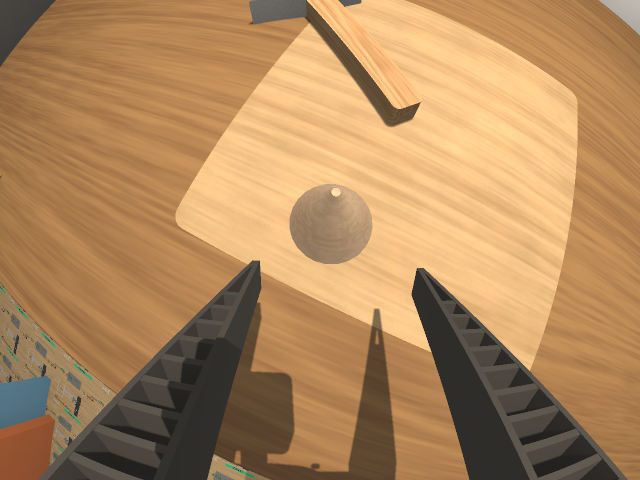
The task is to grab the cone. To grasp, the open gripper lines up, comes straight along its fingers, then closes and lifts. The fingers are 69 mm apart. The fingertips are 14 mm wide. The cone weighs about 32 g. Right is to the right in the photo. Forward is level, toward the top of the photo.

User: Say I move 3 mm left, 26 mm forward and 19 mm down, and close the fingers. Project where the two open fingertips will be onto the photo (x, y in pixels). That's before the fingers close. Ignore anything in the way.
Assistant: [262, 228] and [395, 235]

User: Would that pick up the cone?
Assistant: No.
